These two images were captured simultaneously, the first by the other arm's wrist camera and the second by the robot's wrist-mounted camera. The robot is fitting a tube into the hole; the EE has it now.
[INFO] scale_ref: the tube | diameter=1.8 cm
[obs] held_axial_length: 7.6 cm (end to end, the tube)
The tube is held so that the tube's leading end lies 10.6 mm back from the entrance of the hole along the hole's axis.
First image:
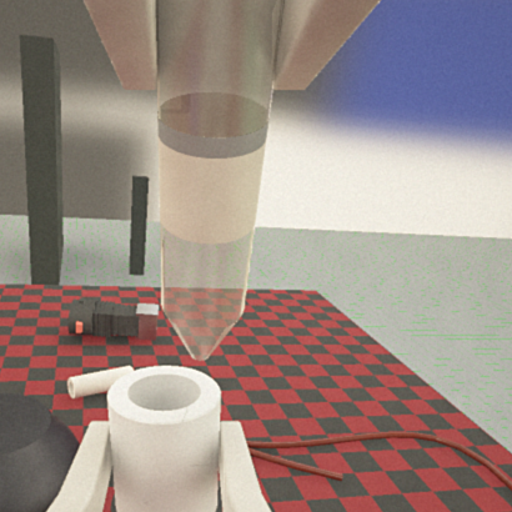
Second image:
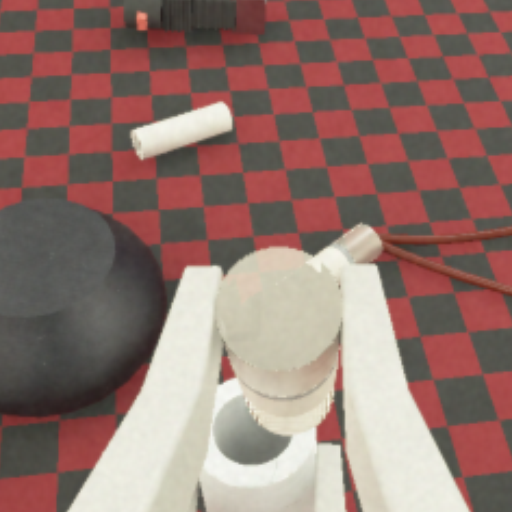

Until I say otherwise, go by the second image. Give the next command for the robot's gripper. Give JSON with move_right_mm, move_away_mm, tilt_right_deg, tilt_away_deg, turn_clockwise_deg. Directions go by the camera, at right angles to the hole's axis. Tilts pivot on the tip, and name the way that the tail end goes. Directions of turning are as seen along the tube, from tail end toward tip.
{"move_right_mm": -8.8, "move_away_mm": 1.3, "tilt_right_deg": 2, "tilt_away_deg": 21, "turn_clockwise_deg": 0}
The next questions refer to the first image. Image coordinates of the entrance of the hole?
(164, 391)
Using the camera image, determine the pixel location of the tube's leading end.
(200, 353)
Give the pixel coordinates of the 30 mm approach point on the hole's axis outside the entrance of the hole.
(161, 275)
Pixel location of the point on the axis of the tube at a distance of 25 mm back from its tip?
(204, 270)
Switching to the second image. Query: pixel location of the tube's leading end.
(291, 403)
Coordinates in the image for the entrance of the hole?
(253, 427)
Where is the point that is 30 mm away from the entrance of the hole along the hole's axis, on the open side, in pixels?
(244, 352)
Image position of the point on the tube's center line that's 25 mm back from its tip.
(288, 380)
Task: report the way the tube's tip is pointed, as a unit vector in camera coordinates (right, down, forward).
[0.01, 0.42, 0.91]
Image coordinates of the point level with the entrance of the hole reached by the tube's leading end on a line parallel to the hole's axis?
(292, 428)
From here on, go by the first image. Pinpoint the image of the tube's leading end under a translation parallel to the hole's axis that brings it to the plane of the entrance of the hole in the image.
(199, 391)
